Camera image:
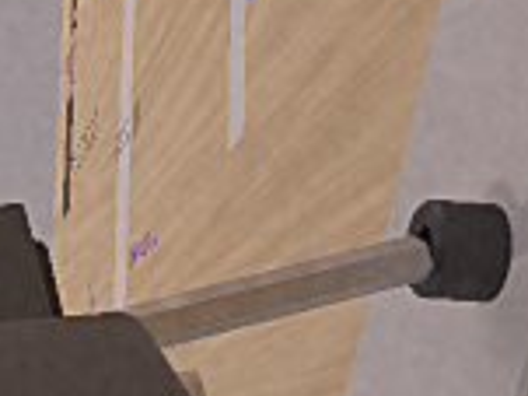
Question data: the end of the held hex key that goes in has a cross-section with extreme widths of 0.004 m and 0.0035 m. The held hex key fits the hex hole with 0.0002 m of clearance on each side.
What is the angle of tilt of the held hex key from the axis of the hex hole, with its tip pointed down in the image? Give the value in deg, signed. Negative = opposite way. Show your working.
Tip at [419, 257]
20 mm back along its center line: [208, 311]
If it were straight, that would be at [185, 241]
The difference has a component of 66.5 px down in the image
At about 11.99 px/mm, that's 66.5 / 11.99 = 5.5 mm
Its rear end leans asin(5.5 / 20) = 16° that way, so its tip points up in the image
Answer: -16
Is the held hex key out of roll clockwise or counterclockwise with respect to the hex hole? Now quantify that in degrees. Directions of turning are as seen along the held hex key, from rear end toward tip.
Can't tell exactly from this view: somewhere between 5° clockwise and 30° counterclockwise. A closer look or another angle would help.
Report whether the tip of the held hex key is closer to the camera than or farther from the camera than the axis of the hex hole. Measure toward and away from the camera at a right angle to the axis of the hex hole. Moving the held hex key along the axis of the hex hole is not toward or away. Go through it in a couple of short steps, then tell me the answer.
Tip at [419, 257], hex hole at [421, 248]
Gap along the axis ≈ 0.7 mm
Pushed straight in, it lands at [428, 257]
Its miss has a component of 7.6 px closer to the camera
Scale that way ≈ 4.58 px/mm
Offset = 7.6 / 4.58 = 1.7 mm
Answer: Closer
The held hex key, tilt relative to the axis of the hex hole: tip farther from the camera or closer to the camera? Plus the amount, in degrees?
Farther, 14°
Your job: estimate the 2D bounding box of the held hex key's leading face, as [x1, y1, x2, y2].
[405, 235, 434, 279]
